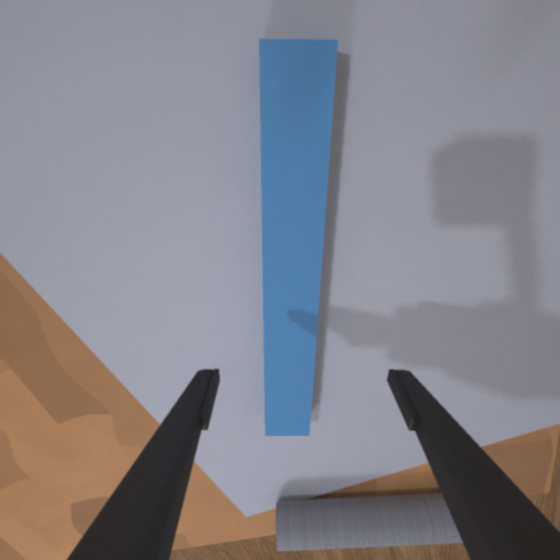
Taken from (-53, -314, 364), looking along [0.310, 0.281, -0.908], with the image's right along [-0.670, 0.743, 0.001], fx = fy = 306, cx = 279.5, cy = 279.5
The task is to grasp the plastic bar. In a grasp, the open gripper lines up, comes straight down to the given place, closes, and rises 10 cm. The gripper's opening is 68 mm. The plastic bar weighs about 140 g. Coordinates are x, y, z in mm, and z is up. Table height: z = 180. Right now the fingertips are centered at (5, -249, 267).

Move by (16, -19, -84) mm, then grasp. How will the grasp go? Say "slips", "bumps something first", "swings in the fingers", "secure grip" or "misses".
bumps something first

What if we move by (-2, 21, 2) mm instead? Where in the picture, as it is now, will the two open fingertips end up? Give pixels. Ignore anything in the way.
(262, 399) and (425, 399)

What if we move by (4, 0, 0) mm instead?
(213, 379) and (379, 380)

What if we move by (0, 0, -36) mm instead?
(232, 325) and (365, 325)

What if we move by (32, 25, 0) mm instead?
(220, 442) and (367, 442)
